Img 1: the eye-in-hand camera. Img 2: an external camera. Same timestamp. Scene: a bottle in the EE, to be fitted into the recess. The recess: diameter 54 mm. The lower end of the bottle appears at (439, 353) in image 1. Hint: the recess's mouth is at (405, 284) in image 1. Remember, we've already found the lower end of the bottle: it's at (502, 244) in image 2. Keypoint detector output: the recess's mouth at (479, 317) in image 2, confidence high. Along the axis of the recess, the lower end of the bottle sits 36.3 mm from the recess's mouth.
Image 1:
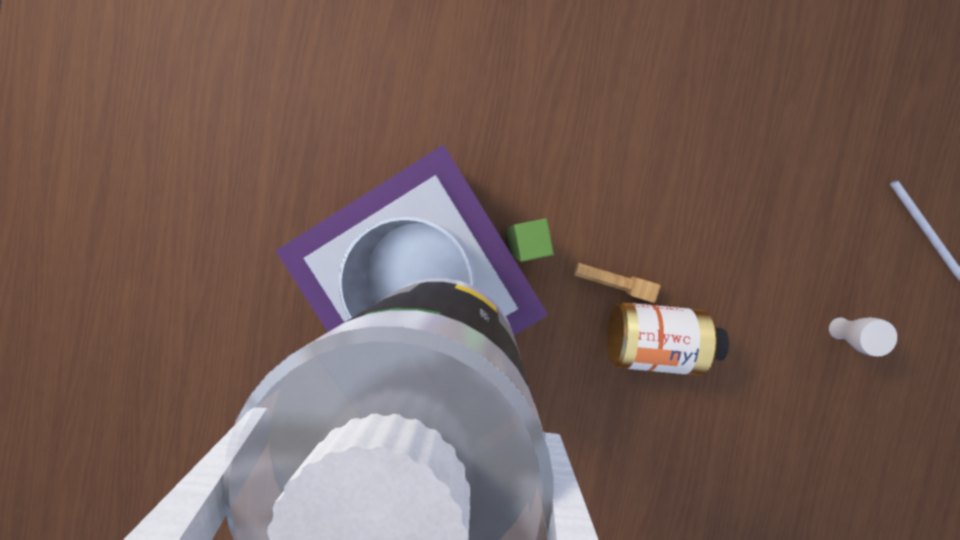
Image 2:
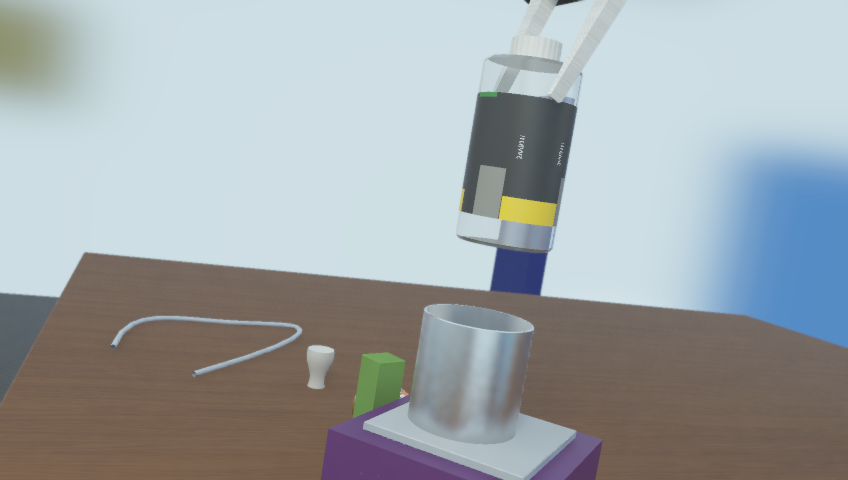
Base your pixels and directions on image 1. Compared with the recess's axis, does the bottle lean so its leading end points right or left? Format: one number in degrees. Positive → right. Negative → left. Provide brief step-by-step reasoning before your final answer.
Leading end at (439, 353)
50 mm back along its center line: (422, 399)
If it were straight, that would be at (422, 399)
The difference has a component of 0.0 px right
At about 4.01 px/mm, that's 0.0 / 4.01 = 0.0 mm
Its back end leans asin(0.0 / 50) = 0° that way
Final answer: 0

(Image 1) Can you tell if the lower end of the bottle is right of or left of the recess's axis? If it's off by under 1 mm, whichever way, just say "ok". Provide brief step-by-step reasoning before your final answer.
Leading end at (439, 353), recess at (405, 284)
Gap along the axis ≈ 36.3 mm
Pushed straight in, it lands at (447, 333)
Its miss has a component of 41.8 px right
Scale that way ≈ 2.37 px/mm
Offset = 41.8 / 2.37 = 17.6 mm
Final answer: Right

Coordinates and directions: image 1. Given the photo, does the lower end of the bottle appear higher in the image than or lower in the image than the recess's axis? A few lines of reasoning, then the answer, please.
Leading end at (439, 353), recess at (405, 284)
Gap along the axis ≈ 36.3 mm
Pushed straight in, it lands at (447, 333)
Its miss has a component of 48.8 px down in the image
Scale that way ≈ 2.35 px/mm
Offset = 48.8 / 2.35 = 20.8 mm
Final answer: Lower

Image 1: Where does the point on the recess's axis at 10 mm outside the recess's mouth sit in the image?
(401, 286)

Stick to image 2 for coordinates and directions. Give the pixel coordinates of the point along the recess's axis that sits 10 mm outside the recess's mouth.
(482, 298)

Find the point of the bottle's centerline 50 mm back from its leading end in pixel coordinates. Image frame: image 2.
(518, 152)

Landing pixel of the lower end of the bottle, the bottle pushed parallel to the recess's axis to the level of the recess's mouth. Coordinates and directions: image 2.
(491, 310)
